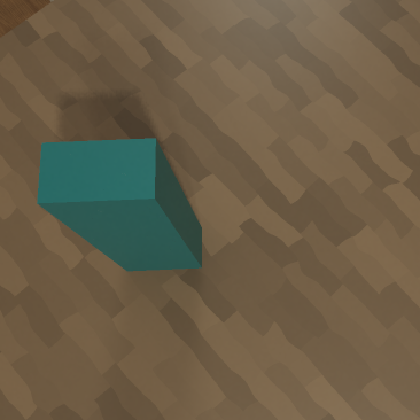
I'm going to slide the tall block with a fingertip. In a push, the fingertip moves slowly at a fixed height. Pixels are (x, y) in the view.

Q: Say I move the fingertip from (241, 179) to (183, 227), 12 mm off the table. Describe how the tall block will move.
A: It slides, and turns clockwise by about 10° (seen from above).
